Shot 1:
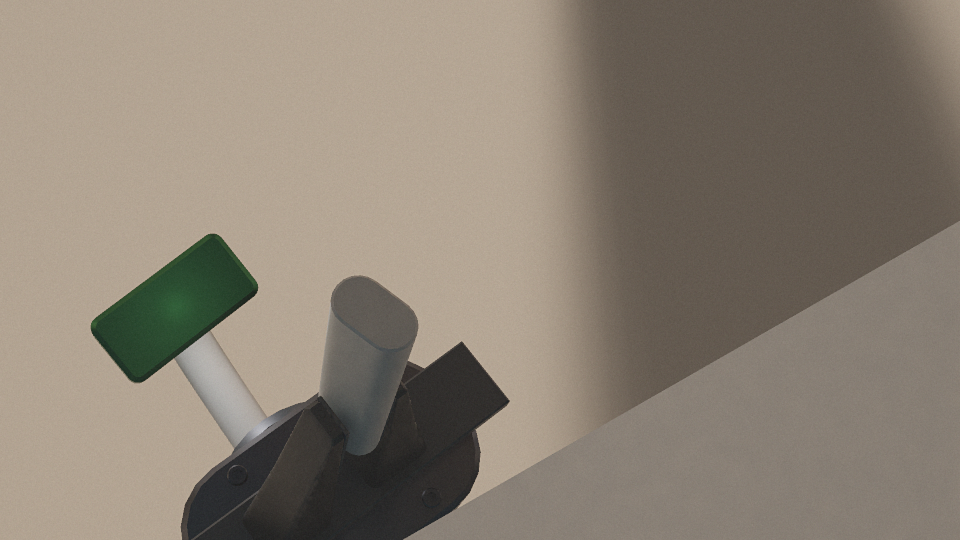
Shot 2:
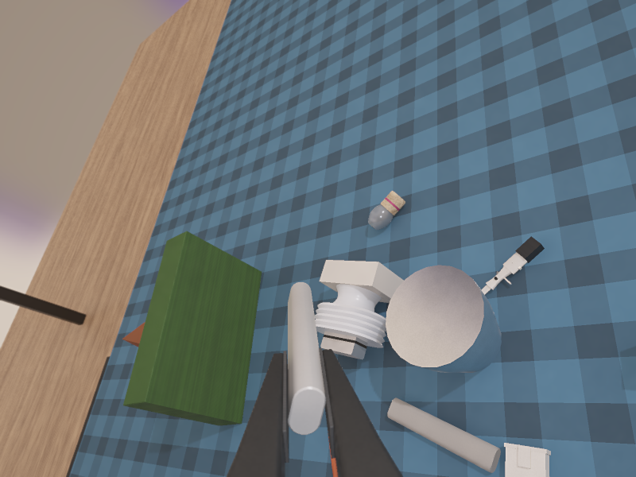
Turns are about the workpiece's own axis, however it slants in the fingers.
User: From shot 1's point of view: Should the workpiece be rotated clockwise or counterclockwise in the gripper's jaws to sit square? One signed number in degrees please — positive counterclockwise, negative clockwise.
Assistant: -15

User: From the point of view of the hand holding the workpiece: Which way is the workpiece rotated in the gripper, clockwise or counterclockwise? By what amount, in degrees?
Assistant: clockwise, 15 degrees
